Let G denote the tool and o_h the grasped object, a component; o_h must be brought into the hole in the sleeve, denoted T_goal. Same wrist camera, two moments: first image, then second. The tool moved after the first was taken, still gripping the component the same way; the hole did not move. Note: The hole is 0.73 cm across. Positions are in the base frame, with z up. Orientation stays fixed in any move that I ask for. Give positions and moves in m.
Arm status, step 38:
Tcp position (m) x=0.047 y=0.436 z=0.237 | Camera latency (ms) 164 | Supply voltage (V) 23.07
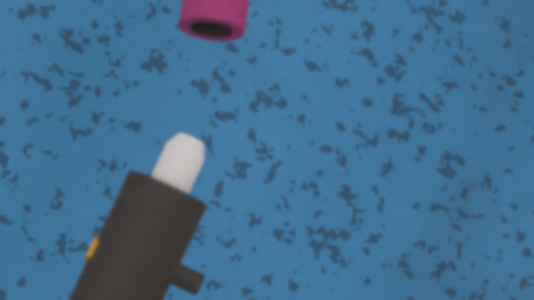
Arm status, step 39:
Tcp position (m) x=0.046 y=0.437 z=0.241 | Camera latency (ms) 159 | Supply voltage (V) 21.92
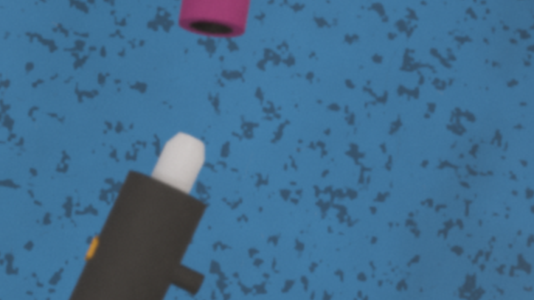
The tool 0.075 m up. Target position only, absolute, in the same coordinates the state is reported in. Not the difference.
x=0.046 y=0.437 z=0.316
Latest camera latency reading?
159 ms
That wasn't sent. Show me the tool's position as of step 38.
x=0.047 y=0.436 z=0.237
